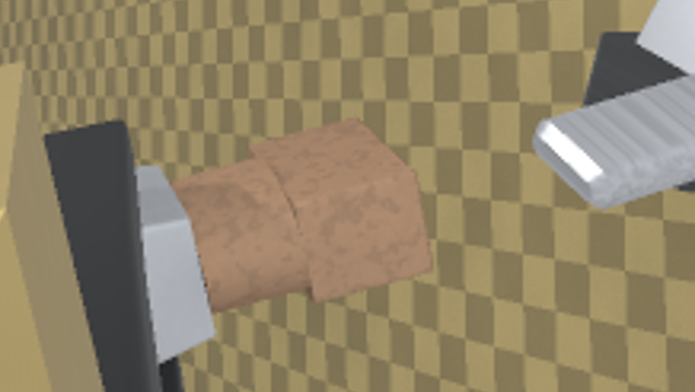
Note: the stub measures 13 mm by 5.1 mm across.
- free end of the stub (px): [561, 167]
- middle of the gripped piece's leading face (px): [394, 189]
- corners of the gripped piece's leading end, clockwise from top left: [355, 114], [417, 170], [436, 273], [373, 206]
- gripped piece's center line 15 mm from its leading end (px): [253, 228]
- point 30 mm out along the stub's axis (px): [291, 252]
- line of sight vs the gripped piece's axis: 76°
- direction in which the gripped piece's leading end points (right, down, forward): [0.96, -0.25, 0.07]
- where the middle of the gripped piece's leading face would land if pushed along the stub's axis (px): [538, 145]
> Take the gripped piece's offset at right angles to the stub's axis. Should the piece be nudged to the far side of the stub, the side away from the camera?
No
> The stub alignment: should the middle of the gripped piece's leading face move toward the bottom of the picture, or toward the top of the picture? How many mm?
3 mm down
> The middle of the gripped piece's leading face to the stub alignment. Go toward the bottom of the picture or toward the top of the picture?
down
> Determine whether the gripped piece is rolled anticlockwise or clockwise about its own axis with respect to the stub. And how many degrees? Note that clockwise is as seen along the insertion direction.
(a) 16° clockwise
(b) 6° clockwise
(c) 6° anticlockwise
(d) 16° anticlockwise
d
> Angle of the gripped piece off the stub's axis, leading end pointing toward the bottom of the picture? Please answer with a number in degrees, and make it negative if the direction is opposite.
2
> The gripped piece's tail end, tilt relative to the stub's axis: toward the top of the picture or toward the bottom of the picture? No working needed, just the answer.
up
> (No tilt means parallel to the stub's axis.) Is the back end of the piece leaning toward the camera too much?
No
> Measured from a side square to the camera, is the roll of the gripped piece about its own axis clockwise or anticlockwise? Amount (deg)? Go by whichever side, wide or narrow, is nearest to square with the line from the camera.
24° clockwise
